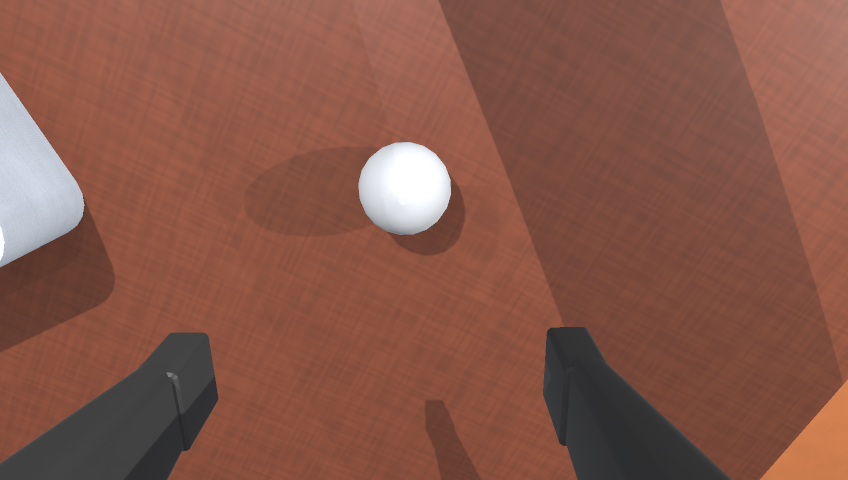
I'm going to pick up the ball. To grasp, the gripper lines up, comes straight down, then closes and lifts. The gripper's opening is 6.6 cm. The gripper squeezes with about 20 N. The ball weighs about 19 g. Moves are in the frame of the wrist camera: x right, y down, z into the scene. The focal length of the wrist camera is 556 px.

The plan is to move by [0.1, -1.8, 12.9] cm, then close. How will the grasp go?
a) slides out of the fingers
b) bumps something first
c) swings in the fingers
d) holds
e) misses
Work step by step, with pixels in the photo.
Open fingertips: [328, 256] and [481, 254]
Their height above the table: 2.8 cm
Way in: clear.
Between the pads: nothing. They close 0.3 cm to the side of it.
Answer: e
